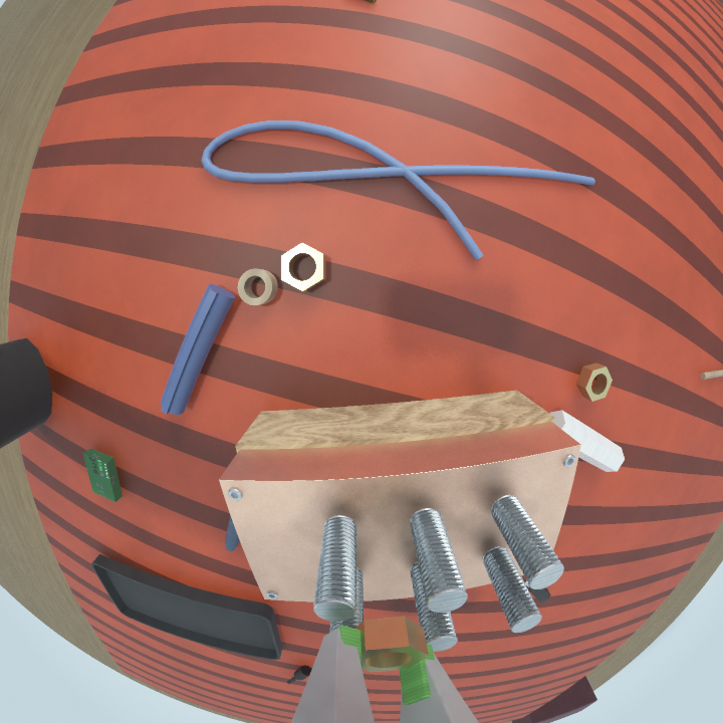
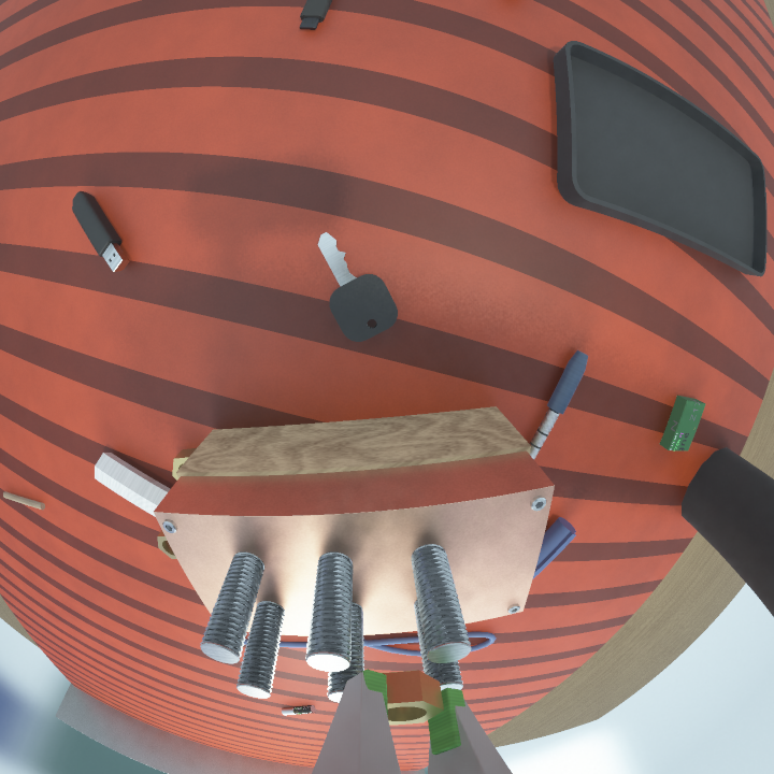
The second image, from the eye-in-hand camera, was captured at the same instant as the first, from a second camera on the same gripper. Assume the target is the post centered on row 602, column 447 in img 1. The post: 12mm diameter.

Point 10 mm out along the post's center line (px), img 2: (345, 725)
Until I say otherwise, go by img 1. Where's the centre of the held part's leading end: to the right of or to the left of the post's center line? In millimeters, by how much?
Left, 18.6 mm
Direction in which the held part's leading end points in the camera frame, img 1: [-0.04, -0.25, 0.97]
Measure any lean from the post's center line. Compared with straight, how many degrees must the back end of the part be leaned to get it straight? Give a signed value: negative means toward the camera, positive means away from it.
-3°
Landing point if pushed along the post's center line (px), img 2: (400, 682)
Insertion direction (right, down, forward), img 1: [-0.02, -0.20, 0.98]
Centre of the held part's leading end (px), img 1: (385, 631)
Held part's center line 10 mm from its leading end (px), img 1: (388, 659)
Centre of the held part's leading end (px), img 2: (400, 684)
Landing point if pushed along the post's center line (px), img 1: (385, 629)
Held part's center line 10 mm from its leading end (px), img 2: (402, 713)
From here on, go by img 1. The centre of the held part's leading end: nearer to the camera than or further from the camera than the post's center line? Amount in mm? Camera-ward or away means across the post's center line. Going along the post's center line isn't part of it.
Further, 10.2 mm
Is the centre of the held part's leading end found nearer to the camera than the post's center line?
No
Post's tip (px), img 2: (346, 698)
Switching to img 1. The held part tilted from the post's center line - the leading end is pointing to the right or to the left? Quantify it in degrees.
Left, 1°
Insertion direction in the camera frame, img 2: [-0.07, -0.30, 0.95]
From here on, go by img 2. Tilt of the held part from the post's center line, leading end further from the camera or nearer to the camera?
Further
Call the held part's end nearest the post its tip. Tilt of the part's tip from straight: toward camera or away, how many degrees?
Away, 3°
